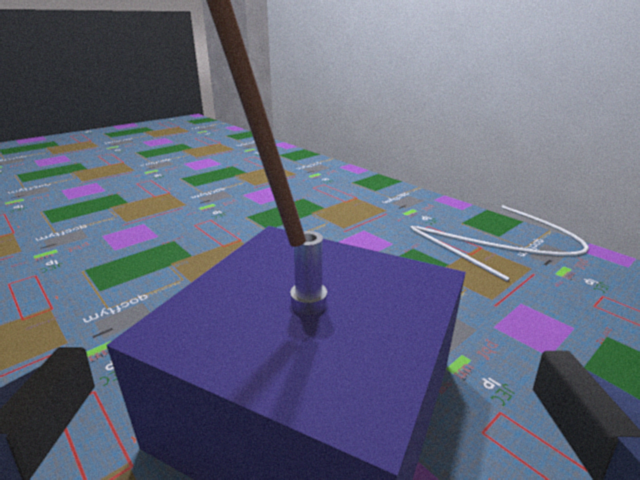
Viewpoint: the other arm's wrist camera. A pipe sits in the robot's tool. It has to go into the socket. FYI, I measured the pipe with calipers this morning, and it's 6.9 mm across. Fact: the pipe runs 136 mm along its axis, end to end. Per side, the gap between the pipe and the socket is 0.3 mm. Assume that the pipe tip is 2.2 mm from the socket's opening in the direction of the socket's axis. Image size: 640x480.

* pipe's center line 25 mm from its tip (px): [279, 185]
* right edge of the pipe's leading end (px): [306, 240]
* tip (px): [298, 242]
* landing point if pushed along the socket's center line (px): [298, 246]

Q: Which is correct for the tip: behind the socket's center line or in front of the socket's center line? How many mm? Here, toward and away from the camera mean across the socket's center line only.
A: 8 mm in front
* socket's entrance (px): [308, 237]

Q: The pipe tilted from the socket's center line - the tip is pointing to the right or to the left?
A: right

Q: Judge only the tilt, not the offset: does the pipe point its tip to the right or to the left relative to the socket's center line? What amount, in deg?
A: 15° right

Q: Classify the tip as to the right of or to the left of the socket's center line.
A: left
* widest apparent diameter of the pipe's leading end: 17 px
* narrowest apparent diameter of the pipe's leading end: 8 px
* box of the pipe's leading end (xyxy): [289, 237, 306, 247]
